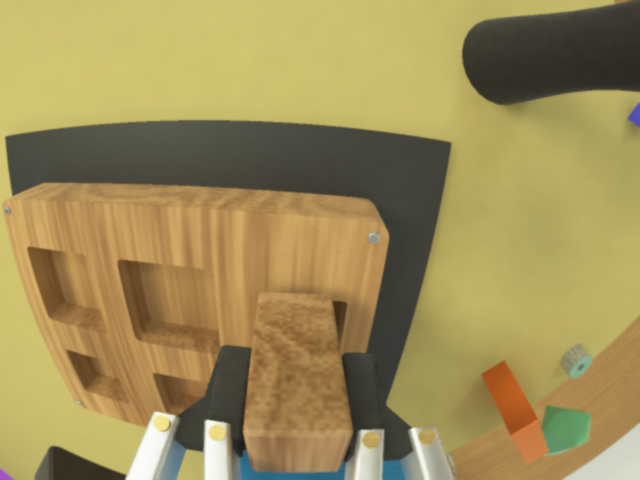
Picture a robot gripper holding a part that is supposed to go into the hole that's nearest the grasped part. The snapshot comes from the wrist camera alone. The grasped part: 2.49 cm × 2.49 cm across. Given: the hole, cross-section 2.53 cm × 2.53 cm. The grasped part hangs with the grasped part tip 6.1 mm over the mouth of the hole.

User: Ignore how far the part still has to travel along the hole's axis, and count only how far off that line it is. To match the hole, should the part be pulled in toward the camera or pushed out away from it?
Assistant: Pushed out

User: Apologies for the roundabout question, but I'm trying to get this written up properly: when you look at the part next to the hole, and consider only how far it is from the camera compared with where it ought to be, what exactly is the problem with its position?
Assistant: It's too close to the camera

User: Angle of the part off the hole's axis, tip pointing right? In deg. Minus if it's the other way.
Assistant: -5

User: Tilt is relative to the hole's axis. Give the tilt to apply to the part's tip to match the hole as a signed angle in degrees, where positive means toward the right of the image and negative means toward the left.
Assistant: +5°

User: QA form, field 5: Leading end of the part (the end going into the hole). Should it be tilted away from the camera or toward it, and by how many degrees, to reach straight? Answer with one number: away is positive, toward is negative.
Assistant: 4°

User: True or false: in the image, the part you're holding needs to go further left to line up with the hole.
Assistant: False

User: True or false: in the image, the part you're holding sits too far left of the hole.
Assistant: True

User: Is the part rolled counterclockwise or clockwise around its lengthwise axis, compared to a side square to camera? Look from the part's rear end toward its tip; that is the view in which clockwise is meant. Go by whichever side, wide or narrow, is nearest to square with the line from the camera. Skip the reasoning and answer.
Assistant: clockwise
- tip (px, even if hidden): (294, 318)
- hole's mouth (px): (311, 325)
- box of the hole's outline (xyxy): [279, 296, 348, 351]
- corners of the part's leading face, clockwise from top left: (262, 292), (327, 294), (322, 340), (263, 339)
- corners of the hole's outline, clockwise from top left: (280, 296), (348, 301), (340, 351), (279, 346)
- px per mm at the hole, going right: 2.6
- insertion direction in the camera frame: [0.00, -0.39, 0.92]
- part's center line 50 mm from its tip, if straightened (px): (280, 436)
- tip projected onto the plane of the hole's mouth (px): (295, 308)
